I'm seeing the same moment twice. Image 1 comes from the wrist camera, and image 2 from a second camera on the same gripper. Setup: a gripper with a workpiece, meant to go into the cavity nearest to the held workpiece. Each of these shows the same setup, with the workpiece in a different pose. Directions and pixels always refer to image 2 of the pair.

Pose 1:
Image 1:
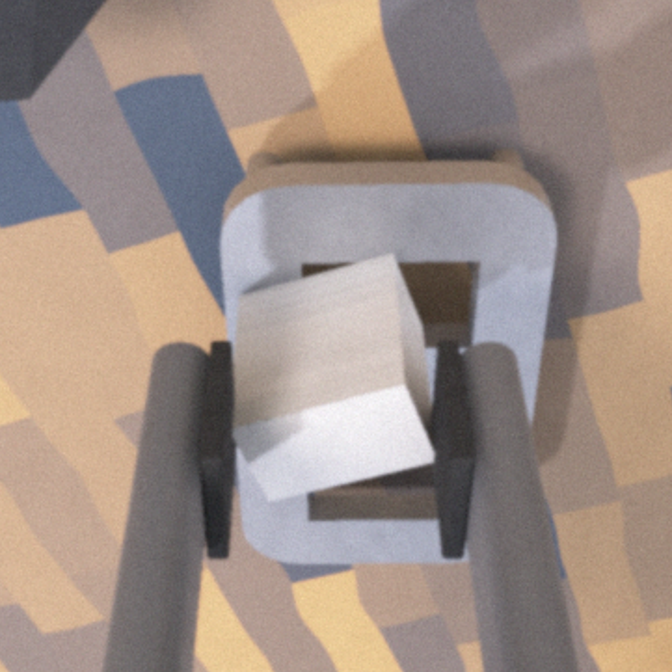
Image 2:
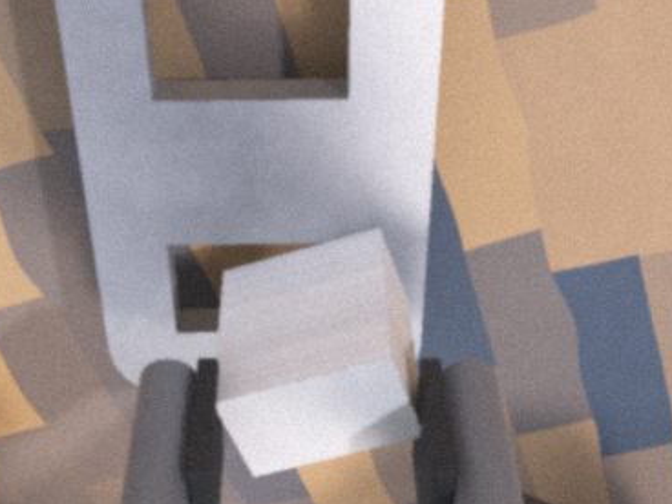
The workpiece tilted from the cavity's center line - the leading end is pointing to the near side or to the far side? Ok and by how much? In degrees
0°
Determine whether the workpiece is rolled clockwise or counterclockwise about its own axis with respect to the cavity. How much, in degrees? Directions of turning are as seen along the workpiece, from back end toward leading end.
Counterclockwise, 19°
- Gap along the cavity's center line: 0 mm

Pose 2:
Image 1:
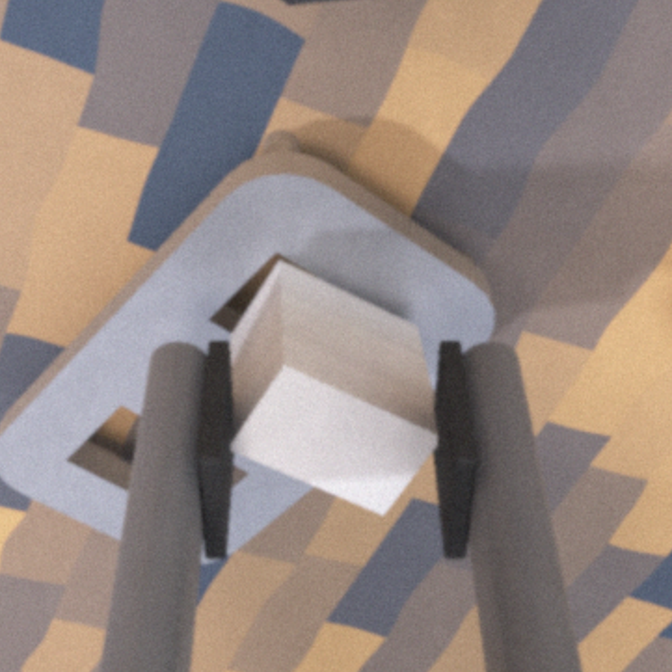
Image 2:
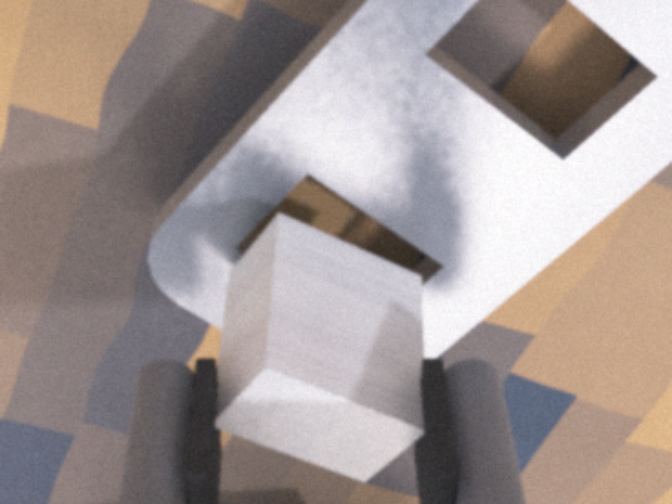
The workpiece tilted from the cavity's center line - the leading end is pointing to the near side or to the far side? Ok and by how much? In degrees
Near side, 9°
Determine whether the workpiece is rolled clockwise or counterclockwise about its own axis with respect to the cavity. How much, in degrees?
Counterclockwise, 9°
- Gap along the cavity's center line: 2 mm

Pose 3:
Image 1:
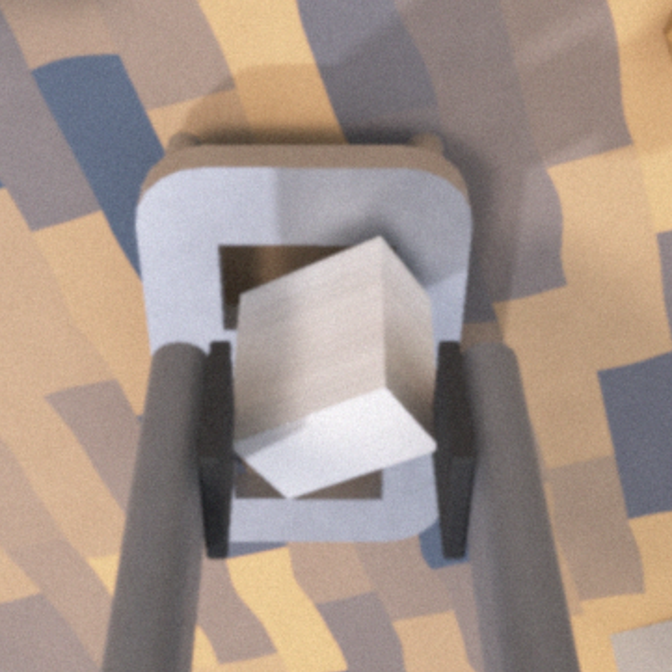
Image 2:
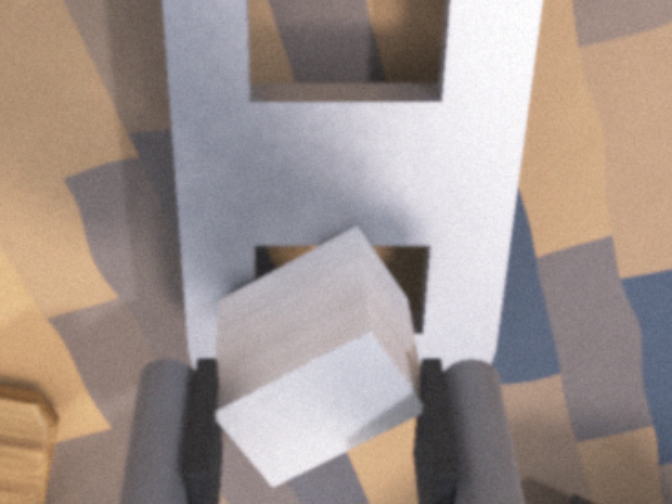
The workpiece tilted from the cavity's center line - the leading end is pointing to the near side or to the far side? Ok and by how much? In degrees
Far side, 6°
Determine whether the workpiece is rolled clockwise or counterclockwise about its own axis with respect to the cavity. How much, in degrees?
Counterclockwise, 32°
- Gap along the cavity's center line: 2 mm

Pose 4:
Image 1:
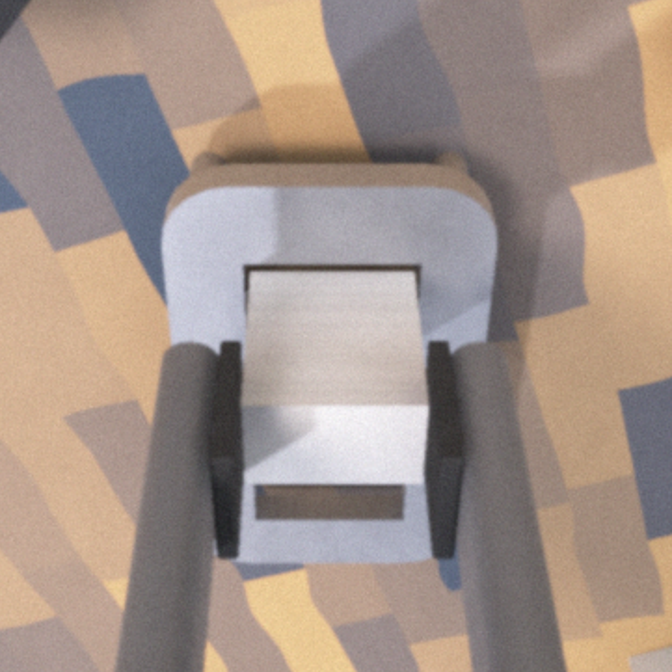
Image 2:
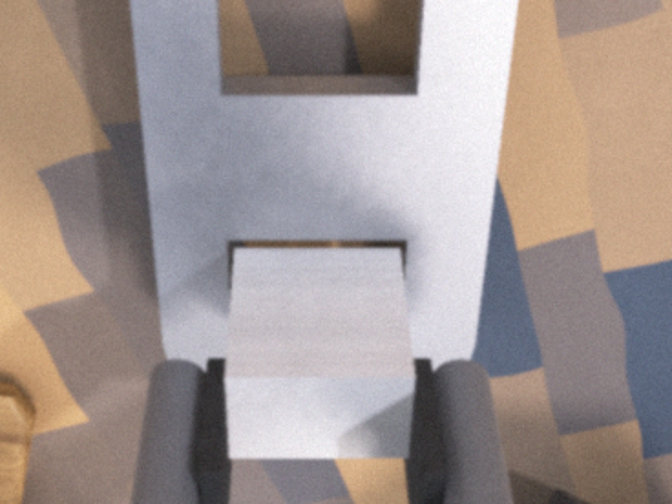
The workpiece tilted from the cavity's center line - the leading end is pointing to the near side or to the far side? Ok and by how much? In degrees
0°
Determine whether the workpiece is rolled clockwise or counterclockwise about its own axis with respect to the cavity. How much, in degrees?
0°
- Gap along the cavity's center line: 0 mm

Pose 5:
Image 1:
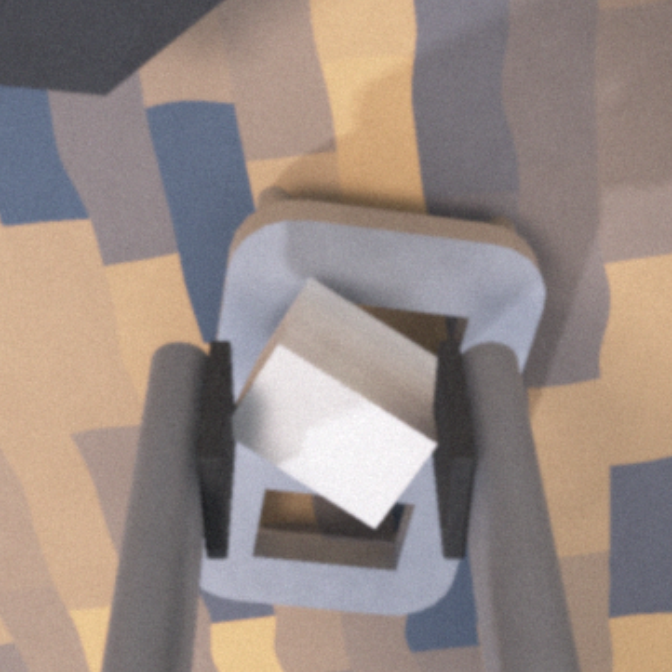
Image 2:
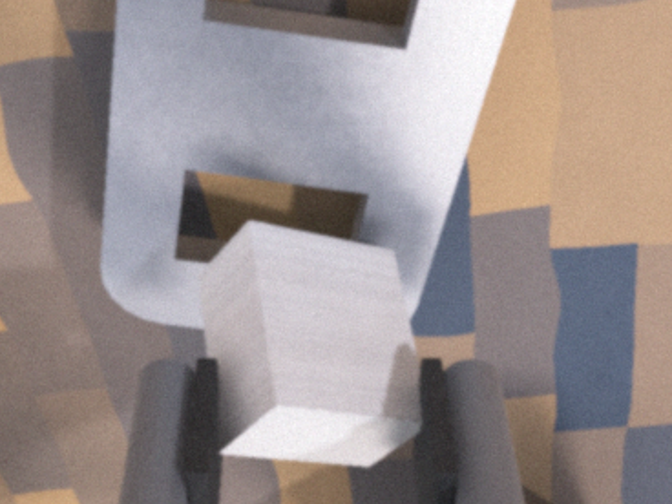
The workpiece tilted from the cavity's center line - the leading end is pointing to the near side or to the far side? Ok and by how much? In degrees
Near side, 17°
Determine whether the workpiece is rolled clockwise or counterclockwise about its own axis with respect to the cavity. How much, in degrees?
Clockwise, 21°
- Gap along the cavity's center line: 4 mm
